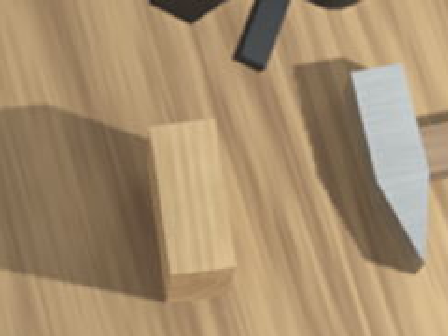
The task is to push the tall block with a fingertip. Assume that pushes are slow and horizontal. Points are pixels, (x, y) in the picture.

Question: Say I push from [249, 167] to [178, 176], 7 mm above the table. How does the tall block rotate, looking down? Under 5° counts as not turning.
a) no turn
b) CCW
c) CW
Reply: b
